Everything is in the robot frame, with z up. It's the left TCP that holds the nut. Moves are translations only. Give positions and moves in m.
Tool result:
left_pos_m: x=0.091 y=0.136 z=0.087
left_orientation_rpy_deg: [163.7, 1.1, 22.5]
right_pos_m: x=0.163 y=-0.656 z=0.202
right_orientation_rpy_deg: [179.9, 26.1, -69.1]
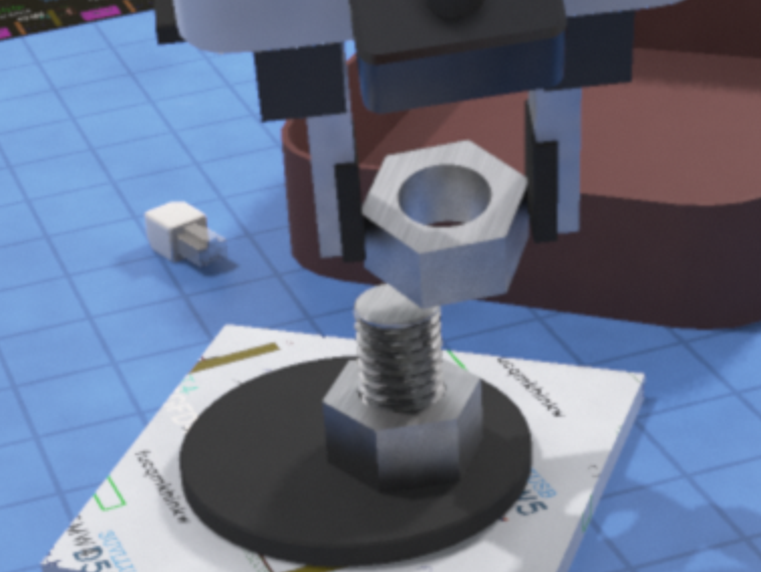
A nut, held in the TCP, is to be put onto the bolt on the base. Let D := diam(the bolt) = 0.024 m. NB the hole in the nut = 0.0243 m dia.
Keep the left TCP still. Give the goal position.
x=0.091 y=0.136 z=0.087
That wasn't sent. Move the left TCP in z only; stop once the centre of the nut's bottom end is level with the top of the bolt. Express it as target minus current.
x=0.000 y=0.000 z=-0.014
